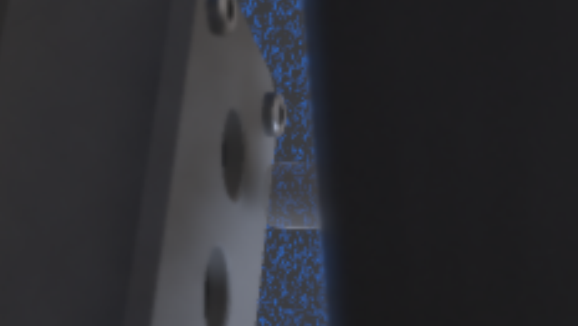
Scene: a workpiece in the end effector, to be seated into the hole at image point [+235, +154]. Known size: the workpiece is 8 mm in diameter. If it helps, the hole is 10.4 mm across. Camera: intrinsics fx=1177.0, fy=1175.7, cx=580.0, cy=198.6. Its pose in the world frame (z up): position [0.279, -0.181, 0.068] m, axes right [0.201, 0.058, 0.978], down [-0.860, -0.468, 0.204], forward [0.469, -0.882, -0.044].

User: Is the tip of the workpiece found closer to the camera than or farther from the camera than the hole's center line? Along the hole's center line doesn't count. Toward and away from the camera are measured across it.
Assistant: farther
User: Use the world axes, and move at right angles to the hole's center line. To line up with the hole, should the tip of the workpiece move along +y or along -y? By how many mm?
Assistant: 9 mm +y
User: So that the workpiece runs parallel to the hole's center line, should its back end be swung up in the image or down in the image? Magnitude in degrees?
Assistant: 0.6 degrees up
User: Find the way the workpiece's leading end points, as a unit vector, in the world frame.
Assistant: [-0.18, -0.05, -0.98]
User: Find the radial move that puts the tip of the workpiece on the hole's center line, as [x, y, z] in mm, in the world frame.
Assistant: [0.2, 9.2, -0.3]
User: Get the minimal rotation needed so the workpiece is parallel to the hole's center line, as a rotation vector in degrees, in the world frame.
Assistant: [1, 1, 0]
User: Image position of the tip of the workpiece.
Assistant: [271, 194]
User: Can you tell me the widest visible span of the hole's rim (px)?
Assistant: 91
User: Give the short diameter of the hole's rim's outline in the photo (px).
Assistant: 24
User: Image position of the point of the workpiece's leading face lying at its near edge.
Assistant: [262, 195]
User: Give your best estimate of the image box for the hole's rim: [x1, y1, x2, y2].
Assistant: [222, 108, 246, 199]
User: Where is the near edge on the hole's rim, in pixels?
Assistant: [222, 153]
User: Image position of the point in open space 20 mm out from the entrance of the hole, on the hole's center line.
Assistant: [410, 157]
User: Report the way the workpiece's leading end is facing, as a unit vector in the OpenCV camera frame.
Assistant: [-1.00, -0.03, 0.00]
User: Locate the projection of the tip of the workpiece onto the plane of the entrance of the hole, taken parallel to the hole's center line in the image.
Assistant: [252, 194]
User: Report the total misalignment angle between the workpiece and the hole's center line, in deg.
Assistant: 2.0
